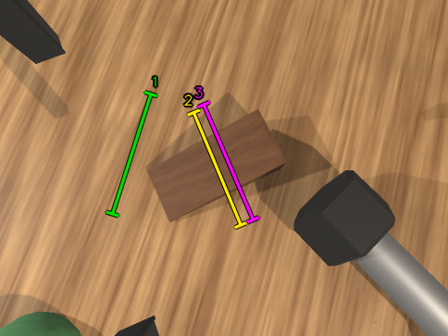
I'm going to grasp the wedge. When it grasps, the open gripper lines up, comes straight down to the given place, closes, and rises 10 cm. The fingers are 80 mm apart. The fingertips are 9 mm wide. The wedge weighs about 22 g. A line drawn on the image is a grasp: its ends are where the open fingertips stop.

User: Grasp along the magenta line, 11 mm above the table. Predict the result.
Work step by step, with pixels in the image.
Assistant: Open fingertips: [203, 104] and [253, 219]
Way in: clear.
The fingers overlap it by 6 mm from their tips.
Width at the pads: 36 mm
Once gripped, the pads press on it head-on.
Weight: about 22 g
Center of mass: [228, 161], 0 mm horizontally from the middle of where it's gripped
The pads can hold that.
Answer: It's held firmly, and lifts cleanly.
